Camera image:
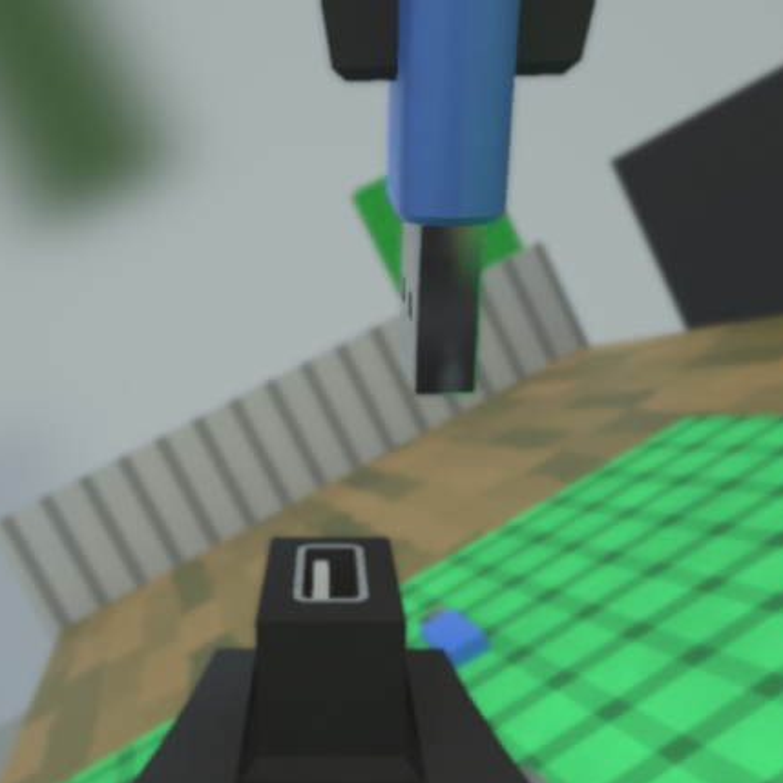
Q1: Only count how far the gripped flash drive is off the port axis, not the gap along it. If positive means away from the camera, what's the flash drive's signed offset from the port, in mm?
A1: -10.9 mm
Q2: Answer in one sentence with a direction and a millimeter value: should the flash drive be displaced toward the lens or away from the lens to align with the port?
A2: It should be displaced 10.9 mm away from the lens.
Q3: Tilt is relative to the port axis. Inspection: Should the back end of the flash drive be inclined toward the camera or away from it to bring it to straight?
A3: The back end should be inclined 8.6° away from the camera.
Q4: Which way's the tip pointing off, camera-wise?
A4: Away from the camera.
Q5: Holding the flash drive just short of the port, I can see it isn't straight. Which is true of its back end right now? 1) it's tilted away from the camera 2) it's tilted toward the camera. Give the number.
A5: 2
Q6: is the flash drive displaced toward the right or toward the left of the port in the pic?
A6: toward the right
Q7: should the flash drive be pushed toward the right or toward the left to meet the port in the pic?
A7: toward the left
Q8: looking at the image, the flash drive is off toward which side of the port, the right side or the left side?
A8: the right side
